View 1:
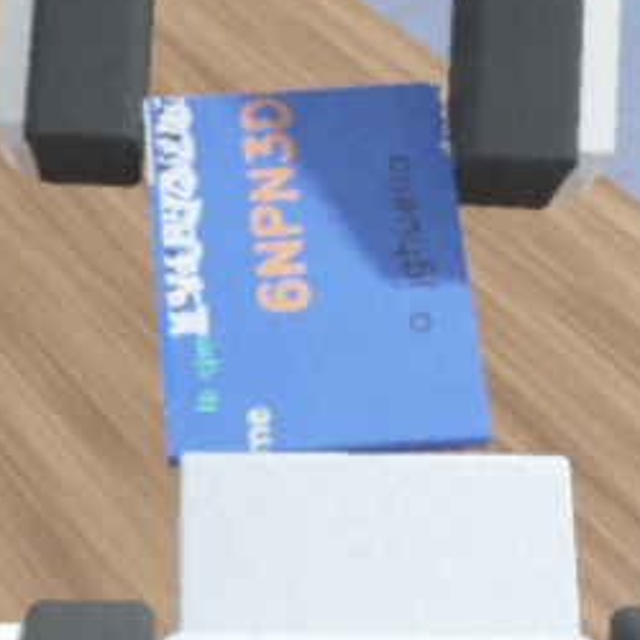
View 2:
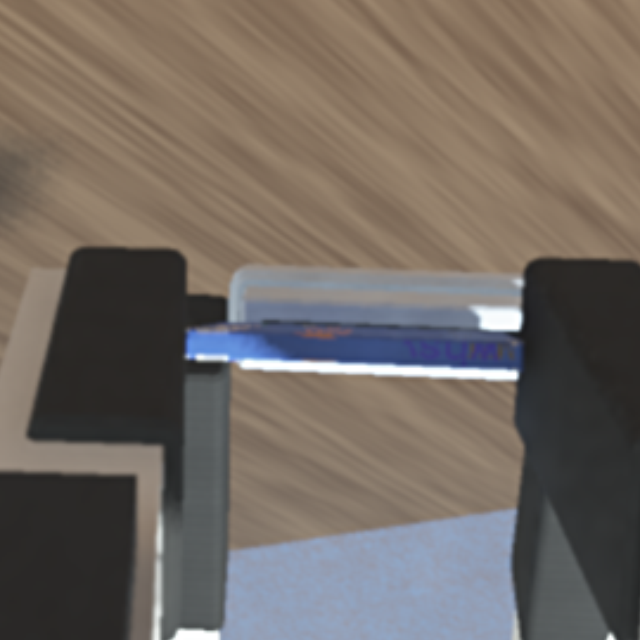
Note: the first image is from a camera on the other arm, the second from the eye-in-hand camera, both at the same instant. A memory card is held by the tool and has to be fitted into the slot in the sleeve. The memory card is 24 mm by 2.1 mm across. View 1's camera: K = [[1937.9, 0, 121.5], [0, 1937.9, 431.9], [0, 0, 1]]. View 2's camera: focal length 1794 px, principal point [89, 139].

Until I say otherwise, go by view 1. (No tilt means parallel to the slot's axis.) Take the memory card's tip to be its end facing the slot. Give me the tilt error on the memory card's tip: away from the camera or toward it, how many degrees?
Toward the camera, 4°

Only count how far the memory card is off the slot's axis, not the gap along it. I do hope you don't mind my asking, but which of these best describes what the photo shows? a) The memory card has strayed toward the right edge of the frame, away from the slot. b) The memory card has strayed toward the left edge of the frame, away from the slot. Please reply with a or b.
b

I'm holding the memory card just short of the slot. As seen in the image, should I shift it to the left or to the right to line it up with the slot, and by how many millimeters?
To the right, 3 mm

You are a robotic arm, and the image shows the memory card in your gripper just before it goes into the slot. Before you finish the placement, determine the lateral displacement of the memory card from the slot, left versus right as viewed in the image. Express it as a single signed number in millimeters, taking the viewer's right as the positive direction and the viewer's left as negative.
-3 mm

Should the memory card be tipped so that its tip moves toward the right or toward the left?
Its tip should move toward the left.

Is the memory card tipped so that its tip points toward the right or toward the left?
Its tip points toward the right.
